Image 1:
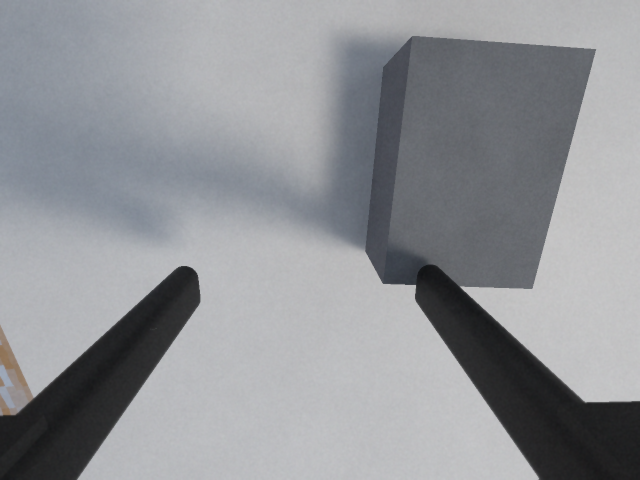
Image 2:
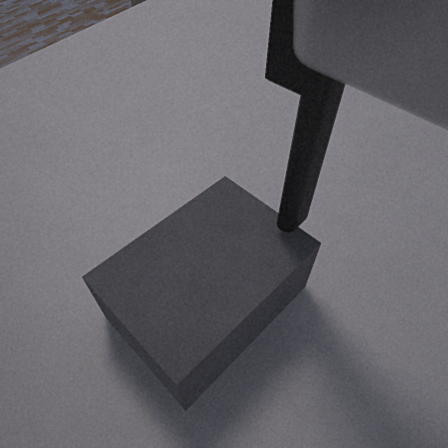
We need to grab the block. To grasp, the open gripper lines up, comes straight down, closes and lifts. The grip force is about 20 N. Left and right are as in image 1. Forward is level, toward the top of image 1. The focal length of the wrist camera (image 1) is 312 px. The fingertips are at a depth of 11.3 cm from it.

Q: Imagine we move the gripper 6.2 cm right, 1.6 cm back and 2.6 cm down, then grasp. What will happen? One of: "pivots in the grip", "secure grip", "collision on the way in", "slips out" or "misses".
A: misses

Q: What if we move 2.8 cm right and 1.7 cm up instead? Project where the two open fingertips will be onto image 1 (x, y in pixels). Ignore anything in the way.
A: [274, 310] and [522, 308]

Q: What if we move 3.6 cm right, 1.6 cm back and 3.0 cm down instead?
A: [302, 289] and [466, 288]

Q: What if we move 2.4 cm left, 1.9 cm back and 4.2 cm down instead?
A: [182, 286] and [338, 285]

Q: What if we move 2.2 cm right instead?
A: [262, 286] and [476, 285]

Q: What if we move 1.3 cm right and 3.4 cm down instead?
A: [253, 255] and [419, 254]

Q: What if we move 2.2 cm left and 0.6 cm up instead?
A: [126, 298] and [358, 295]
